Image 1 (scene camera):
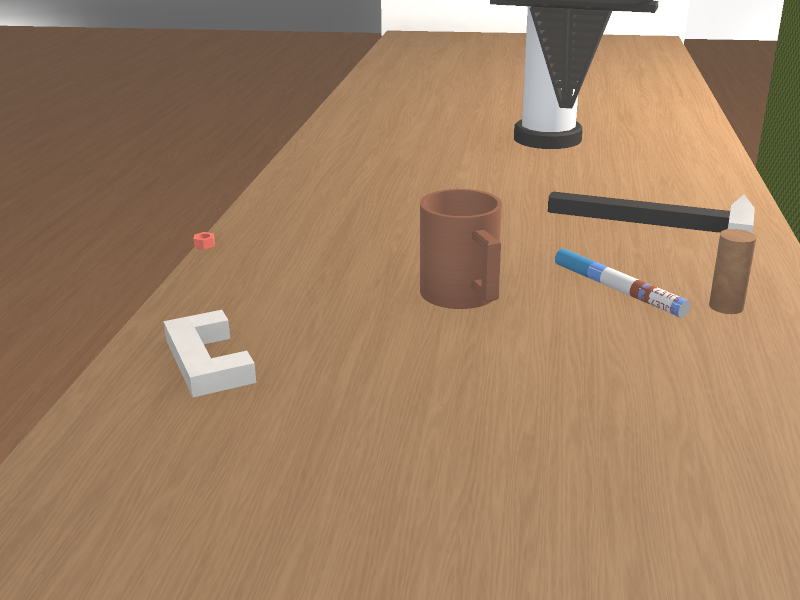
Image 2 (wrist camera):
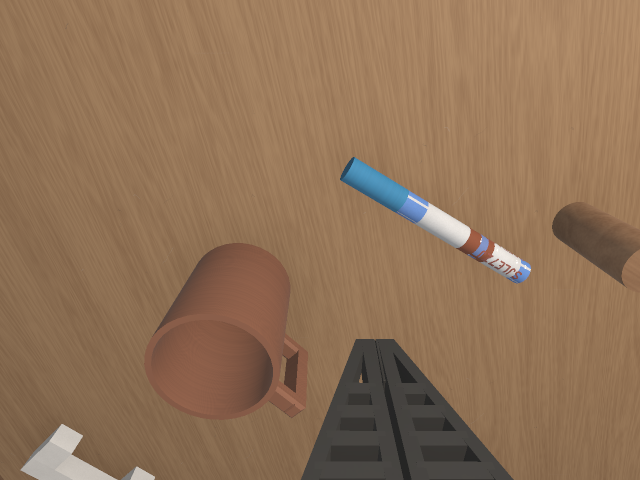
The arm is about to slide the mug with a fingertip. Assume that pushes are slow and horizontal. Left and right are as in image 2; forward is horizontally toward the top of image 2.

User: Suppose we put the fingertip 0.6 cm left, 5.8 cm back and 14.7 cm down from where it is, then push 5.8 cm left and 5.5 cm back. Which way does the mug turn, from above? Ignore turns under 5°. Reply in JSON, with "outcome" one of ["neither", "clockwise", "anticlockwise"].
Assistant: {"outcome": "clockwise"}
